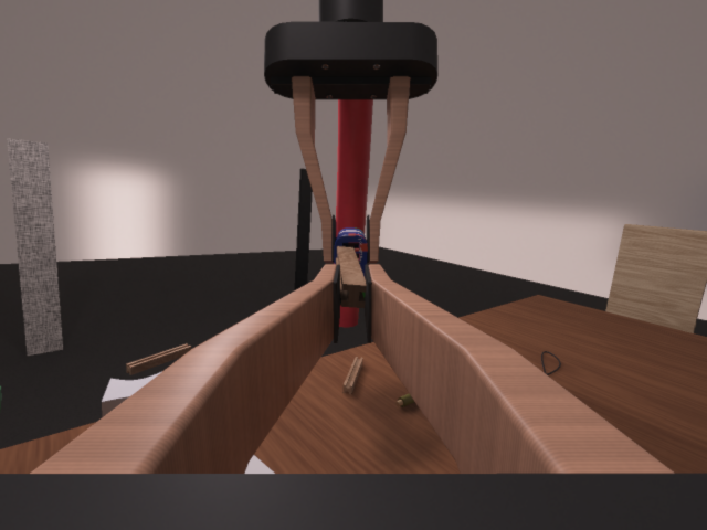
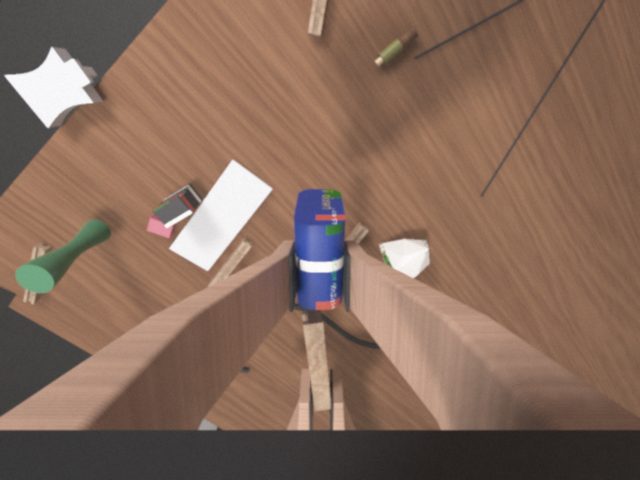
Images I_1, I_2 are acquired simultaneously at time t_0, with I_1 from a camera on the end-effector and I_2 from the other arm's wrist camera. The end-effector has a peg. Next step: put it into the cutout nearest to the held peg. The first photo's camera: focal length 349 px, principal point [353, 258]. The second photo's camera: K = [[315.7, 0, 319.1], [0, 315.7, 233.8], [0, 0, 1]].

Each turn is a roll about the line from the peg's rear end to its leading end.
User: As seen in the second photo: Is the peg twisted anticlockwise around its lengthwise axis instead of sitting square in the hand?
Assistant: Yes

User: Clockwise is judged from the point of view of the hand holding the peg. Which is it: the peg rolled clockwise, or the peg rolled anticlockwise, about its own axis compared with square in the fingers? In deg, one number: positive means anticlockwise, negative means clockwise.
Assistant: -6

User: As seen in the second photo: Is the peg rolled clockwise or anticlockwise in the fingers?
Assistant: Anticlockwise
